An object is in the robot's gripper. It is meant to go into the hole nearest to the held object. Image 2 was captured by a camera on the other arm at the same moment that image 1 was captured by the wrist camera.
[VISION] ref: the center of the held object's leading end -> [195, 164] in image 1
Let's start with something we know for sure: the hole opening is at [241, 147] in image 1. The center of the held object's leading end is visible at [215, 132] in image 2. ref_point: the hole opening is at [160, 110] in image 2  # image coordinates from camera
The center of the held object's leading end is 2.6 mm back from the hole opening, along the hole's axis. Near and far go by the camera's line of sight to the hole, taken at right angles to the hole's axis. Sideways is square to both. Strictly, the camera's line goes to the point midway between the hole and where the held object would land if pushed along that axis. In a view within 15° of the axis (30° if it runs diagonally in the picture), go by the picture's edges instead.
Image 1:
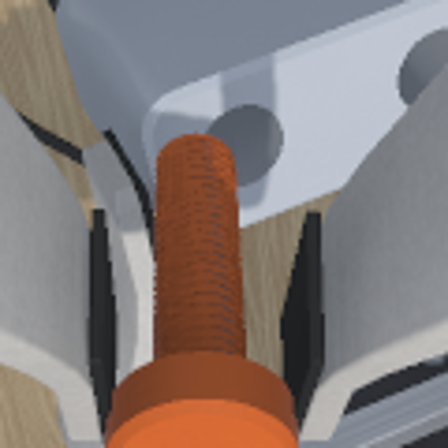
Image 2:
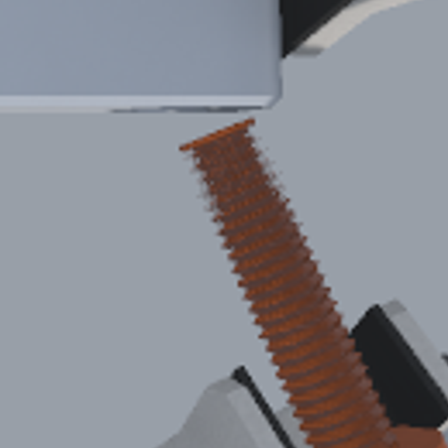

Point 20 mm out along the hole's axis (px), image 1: [309, 226]
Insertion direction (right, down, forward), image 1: [-0.36, -0.60, 0.71]
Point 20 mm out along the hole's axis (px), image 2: [163, 280]
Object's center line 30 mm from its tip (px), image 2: [320, 371]
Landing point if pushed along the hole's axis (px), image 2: [215, 110]
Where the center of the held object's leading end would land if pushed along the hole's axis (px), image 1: [188, 155]
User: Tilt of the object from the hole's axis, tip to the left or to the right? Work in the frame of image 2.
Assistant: Left
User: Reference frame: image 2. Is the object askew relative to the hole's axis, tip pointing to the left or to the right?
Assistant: Left
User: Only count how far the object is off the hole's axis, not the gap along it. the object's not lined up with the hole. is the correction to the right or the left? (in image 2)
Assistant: to the left
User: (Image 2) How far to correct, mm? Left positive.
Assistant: 6.3 mm
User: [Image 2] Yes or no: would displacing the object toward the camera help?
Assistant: Yes
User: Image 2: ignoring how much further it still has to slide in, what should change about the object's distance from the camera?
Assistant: make it closer
